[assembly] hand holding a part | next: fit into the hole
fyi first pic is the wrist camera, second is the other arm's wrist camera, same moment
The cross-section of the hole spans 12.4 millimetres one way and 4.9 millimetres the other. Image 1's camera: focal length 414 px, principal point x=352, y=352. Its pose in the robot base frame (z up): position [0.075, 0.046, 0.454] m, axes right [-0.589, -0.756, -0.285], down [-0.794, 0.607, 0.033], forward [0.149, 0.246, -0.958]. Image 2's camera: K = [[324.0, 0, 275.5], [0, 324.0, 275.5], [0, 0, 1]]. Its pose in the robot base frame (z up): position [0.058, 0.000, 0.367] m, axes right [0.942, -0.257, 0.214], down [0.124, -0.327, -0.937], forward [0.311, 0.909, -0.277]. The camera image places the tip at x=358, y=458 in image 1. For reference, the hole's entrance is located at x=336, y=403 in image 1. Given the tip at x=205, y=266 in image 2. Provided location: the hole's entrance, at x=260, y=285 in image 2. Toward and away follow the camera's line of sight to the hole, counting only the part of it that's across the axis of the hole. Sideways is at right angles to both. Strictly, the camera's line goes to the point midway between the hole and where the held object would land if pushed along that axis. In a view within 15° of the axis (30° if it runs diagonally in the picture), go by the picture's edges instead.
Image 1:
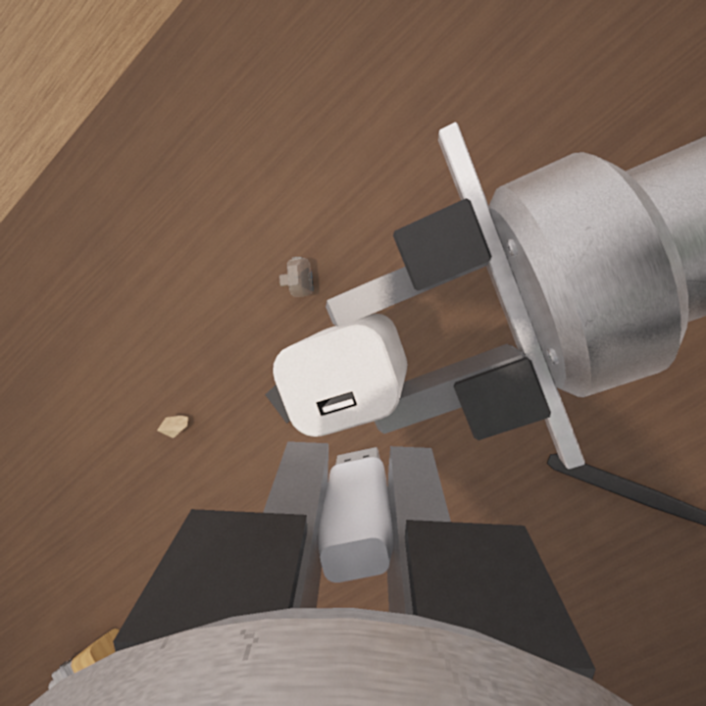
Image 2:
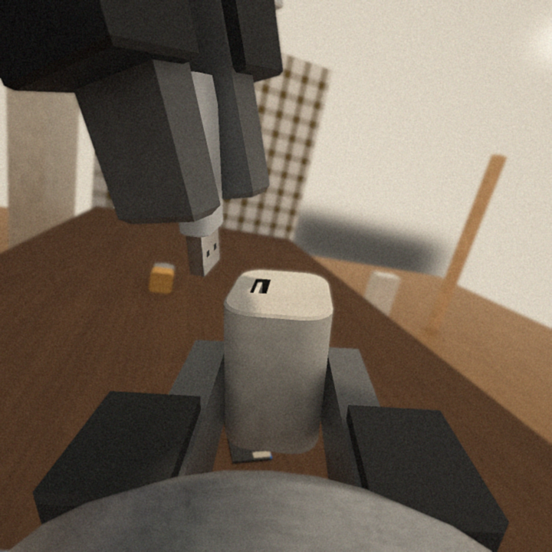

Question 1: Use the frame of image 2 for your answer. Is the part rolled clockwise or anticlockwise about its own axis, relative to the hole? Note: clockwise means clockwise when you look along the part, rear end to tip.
clockwise
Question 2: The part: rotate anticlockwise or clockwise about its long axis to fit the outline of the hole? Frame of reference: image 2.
anticlockwise
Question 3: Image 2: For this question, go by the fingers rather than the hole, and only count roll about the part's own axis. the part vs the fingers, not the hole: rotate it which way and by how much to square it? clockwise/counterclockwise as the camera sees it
clockwise, 15°
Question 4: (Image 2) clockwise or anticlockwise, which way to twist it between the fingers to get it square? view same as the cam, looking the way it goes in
clockwise
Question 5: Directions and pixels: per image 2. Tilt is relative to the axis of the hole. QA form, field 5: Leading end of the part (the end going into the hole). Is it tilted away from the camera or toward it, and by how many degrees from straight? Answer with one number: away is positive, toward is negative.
9°
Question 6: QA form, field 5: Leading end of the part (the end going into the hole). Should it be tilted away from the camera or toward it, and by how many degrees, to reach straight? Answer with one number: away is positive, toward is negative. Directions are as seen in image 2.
-9°
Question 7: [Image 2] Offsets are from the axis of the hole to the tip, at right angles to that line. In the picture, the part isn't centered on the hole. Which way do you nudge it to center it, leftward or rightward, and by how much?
Rightward, 16.4 mm
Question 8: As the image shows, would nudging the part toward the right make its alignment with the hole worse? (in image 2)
No
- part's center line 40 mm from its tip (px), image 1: x=355, y=534
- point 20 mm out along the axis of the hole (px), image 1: x=319, y=426
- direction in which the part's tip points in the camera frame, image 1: [0.03, -0.12, 0.99]
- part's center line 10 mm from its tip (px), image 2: x=203, y=234
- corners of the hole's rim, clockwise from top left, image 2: x=256, y=278, x=271, y=279, x=266, y=293, x=249, y=292
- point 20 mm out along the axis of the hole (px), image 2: x=263, y=219
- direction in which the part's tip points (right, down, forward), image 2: [-0.03, 0.88, 0.47]
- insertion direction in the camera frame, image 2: [-0.05, 0.94, 0.33]
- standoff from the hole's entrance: 5.5 mm
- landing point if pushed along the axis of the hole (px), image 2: x=206, y=284
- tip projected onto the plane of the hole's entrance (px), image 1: x=361, y=450
